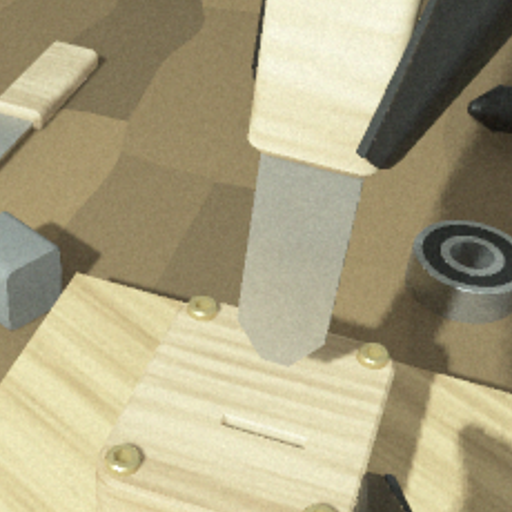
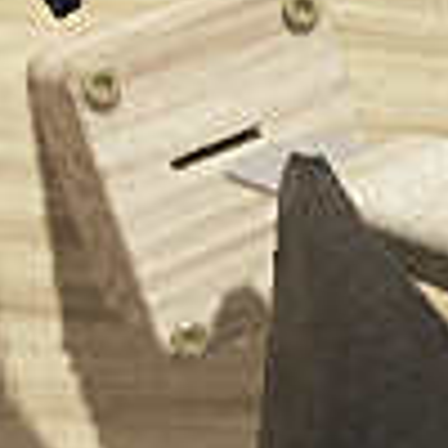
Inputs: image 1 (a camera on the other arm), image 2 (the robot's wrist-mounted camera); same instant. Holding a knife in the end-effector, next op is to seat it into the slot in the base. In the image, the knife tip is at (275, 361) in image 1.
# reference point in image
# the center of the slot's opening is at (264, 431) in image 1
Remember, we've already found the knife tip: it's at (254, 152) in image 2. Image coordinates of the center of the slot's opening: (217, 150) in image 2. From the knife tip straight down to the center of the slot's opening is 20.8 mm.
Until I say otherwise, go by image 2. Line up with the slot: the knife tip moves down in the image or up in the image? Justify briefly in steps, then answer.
Tip at (254, 152), slot at (217, 150)
Gap along the axis ≈ 20.8 mm
Pushed straight in, it lands at (214, 141)
Its miss has a component of 8.4 px up in the image
Scale that way ≈ 5.68 px/mm
Offset = 8.4 / 5.68 = 1.5 mm
Final answer: down
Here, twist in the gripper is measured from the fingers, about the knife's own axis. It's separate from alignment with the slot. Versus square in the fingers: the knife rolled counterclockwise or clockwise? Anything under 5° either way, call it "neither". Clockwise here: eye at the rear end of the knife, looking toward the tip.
counterclockwise
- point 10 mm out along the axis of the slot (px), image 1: (270, 396)
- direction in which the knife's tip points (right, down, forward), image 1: [-0.08, 0.67, 0.73]
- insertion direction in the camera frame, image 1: [-0.07, 0.68, 0.73]
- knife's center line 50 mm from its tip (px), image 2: (387, 190)
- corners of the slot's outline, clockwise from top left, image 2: (171, 162), (258, 126), (262, 139), (176, 174)
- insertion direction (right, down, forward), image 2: [-0.11, -0.04, 0.99]
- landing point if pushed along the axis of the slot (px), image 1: (261, 437)
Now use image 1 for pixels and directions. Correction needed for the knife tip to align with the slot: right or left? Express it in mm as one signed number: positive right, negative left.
0.4
